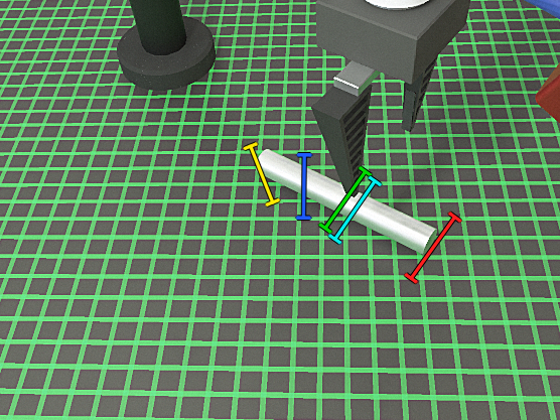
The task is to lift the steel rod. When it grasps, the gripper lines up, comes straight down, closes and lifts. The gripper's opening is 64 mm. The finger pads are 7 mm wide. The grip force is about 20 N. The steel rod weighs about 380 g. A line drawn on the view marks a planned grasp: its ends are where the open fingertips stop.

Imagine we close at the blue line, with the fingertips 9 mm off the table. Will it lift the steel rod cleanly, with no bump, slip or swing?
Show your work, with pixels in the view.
Open fingertips: (303, 217) and (304, 154)
Way in: clear.
The fingers overlap it by 11 mm from their tips.
Width at the pads: 28 mm
Once gripped, the pads press on it about 25° from head-on.
Weight: about 380 g
Center of mass: (342, 199), 35 mm horizontally from the middle of where it's gripped
That's more twist than the pads can resist.
Answer: No.
